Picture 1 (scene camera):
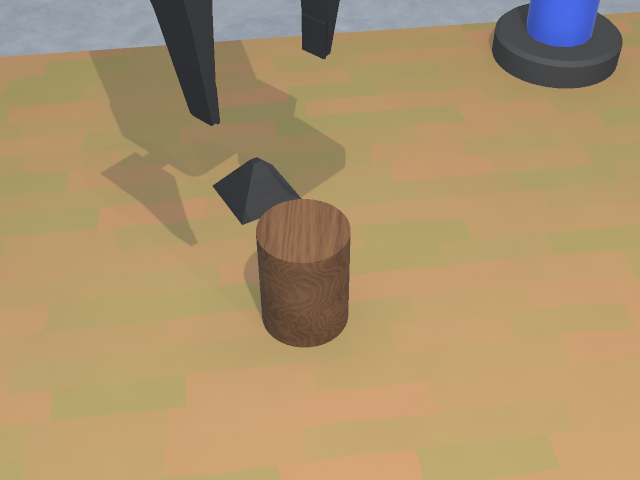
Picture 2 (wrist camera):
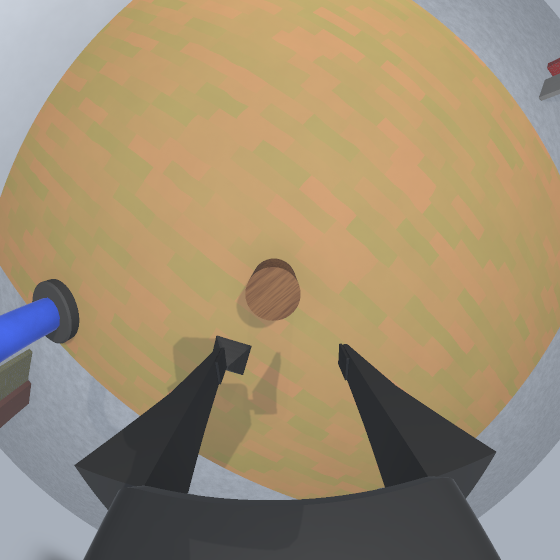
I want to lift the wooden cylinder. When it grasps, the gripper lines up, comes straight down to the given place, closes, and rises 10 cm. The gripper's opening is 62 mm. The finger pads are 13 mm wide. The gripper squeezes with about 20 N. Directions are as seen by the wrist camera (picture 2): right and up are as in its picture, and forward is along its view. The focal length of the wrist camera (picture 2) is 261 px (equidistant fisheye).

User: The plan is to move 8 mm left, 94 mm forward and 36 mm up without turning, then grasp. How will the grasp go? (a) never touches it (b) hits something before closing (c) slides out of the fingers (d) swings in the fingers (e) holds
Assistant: e

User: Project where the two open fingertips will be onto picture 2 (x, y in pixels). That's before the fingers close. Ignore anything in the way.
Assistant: (237, 287) and (306, 285)

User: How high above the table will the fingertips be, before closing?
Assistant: 37 mm
